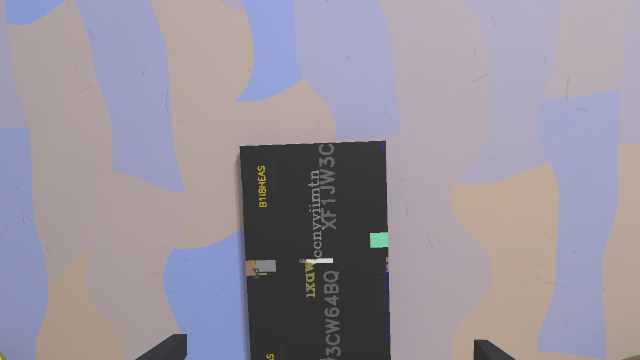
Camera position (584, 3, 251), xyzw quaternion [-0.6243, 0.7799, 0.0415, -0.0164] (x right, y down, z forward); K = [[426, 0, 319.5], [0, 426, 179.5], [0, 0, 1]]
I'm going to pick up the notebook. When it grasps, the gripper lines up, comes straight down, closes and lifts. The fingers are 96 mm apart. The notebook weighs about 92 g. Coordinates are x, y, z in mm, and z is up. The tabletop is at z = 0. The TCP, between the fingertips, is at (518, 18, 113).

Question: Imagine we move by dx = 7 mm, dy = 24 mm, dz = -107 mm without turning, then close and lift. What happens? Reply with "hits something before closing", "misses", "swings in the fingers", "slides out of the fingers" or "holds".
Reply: hits something before closing

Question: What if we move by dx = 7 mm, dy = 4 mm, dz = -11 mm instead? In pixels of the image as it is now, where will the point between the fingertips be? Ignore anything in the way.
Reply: (314, 316)
